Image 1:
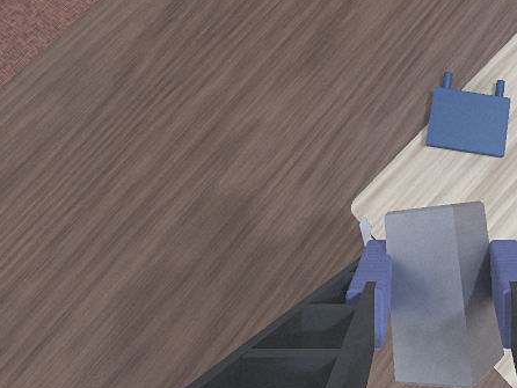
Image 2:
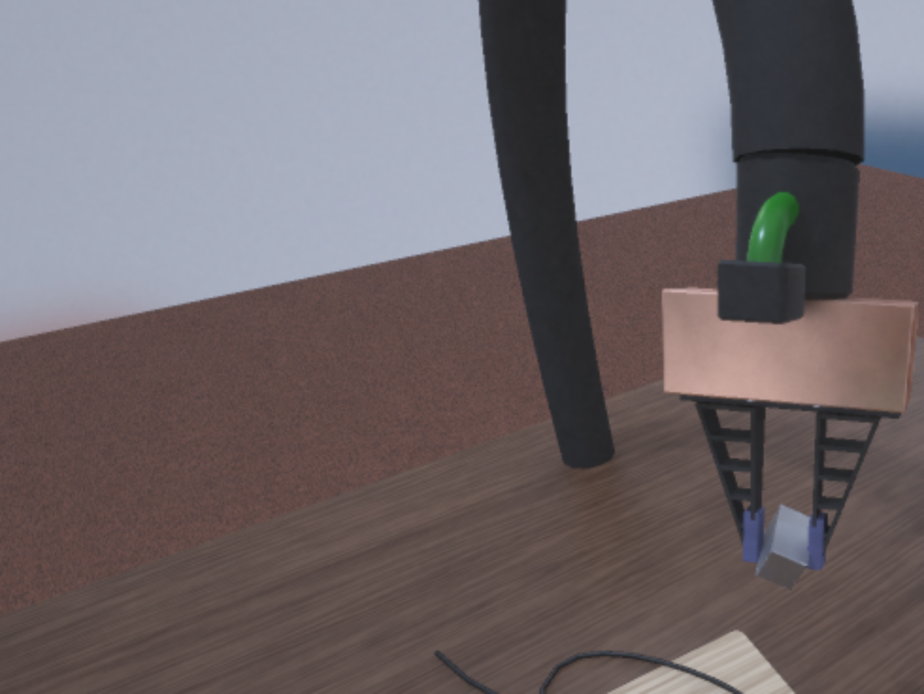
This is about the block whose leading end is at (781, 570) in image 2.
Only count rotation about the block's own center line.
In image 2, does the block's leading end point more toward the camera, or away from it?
toward
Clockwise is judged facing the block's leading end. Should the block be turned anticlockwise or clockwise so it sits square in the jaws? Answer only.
anticlockwise
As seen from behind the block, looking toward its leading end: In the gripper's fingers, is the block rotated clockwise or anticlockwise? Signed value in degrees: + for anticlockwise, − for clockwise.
27
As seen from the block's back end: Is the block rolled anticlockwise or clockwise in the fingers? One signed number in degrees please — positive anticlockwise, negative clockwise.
27
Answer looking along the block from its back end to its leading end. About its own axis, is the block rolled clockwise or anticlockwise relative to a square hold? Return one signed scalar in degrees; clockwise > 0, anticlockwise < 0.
-27
